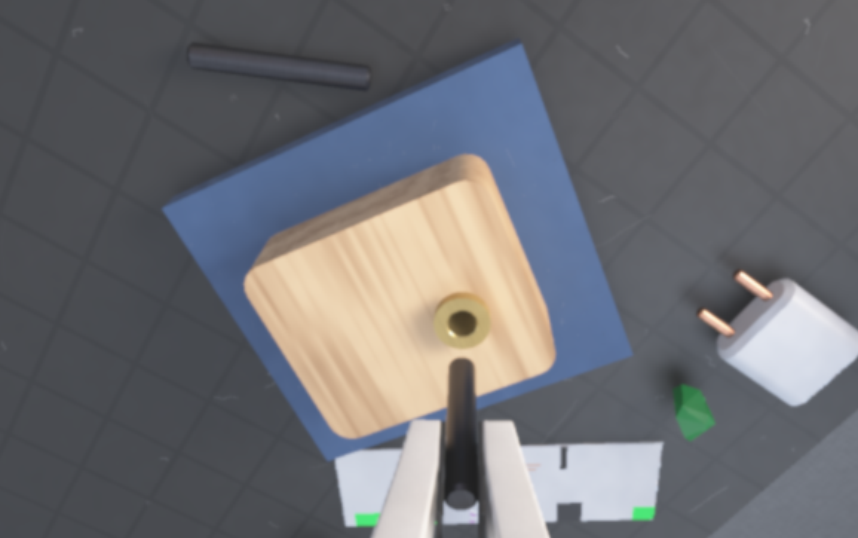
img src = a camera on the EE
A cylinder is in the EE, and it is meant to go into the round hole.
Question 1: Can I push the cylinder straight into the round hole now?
Yes. It's lined up and straight, so slide it straight in.
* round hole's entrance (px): [462, 324]
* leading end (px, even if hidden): [461, 367]
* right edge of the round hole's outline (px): [477, 324]
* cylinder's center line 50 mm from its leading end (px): [461, 476]
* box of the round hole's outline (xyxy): [447, 311, 477, 337]
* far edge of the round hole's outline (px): [462, 337]
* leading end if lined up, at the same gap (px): [461, 365]
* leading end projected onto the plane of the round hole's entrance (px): [462, 325]
